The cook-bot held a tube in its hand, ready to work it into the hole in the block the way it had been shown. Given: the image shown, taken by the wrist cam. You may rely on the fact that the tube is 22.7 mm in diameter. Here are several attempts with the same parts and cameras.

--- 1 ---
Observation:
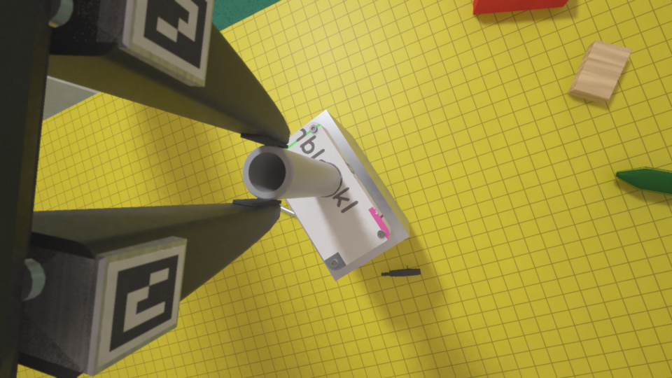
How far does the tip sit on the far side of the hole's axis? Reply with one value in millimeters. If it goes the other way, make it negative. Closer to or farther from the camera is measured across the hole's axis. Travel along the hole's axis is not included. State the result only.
0.0
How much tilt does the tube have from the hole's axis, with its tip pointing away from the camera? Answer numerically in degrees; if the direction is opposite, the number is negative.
0
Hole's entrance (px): (325, 179)
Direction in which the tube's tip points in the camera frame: [0.23, 0.00, 0.97]
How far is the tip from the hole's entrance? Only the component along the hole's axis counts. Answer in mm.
Hard to tell at this size: about 0 to 15 mm. A closer look would help.

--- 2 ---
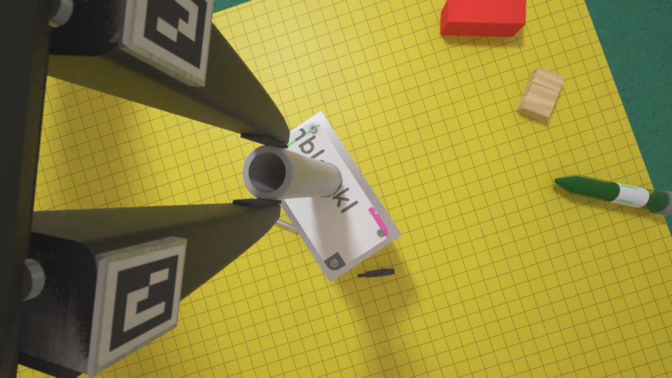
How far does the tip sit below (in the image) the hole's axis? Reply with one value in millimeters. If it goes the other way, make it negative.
-0.1
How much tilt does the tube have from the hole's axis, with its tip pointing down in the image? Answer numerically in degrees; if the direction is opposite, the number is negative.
-1
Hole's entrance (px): (324, 180)
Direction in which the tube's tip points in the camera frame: [0.23, 0.00, 0.97]
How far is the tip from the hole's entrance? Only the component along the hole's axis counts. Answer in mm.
Hard to tell from nearly end-on: about 0 to 16 mm. A side view would settle it.
